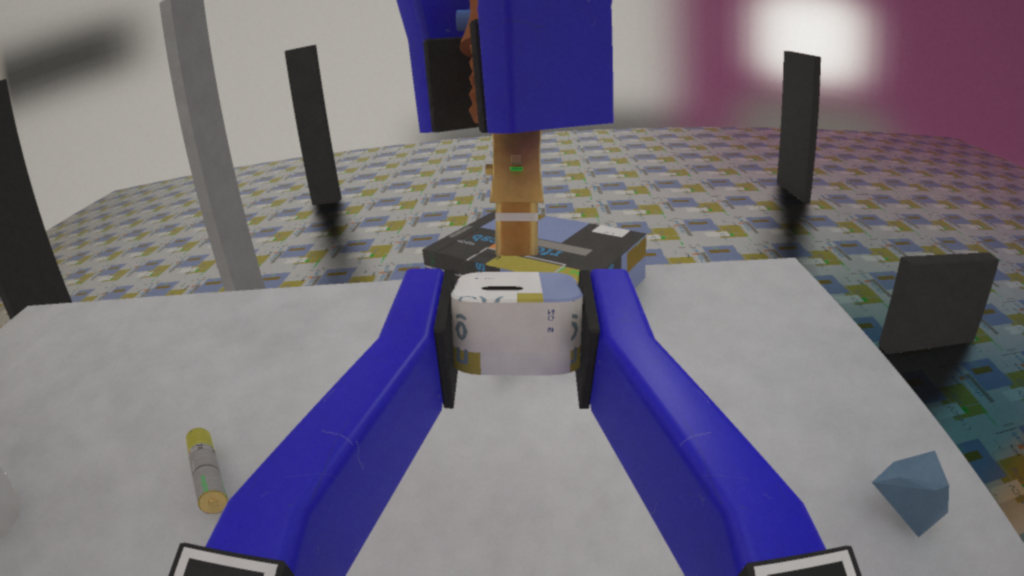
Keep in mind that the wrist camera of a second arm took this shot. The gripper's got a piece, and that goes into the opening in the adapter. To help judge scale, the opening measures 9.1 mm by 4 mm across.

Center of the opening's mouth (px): (502, 288)
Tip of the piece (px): (516, 255)
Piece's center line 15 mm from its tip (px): (516, 182)
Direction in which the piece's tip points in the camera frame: [0.00, 0.99, 0.13]
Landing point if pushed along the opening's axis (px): (516, 290)
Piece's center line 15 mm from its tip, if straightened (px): (516, 182)
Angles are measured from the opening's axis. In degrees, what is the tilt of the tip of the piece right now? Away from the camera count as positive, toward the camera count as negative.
-6°
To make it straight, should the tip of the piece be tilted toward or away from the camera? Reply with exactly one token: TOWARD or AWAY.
AWAY
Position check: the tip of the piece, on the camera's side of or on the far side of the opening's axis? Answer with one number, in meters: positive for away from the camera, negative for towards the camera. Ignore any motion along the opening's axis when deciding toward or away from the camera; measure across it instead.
-0.0020
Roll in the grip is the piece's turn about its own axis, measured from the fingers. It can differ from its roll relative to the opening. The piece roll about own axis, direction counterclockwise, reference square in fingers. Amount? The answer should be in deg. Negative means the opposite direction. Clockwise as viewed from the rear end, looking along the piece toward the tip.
-31
